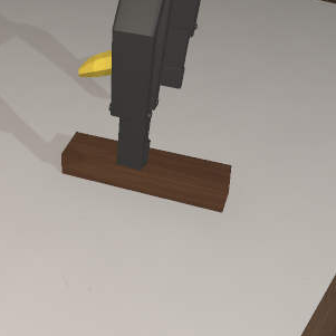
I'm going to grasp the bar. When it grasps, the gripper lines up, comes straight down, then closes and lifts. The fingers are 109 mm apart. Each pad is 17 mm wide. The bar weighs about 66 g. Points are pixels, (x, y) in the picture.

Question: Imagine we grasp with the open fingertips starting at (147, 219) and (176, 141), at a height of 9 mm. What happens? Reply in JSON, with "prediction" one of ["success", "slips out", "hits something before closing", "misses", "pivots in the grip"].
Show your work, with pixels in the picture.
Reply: Way in: clear.
The fingers overlap it by 13 mm from their tips.
Width at the pads: 36 mm
Once gripped, the pads press on it head-on.
Weight: about 66 g
Center of mass: (144, 169), 17 mm horizontally from the middle of where it's gripped
The pads can hold that.
Answer: {"prediction": "success"}
